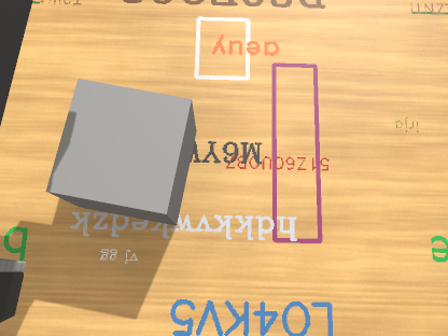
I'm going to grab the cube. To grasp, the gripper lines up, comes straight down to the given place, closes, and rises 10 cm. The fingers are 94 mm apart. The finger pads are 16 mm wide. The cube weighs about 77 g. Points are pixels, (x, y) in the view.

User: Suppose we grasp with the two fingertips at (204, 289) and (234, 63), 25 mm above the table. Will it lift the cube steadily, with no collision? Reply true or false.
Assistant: false
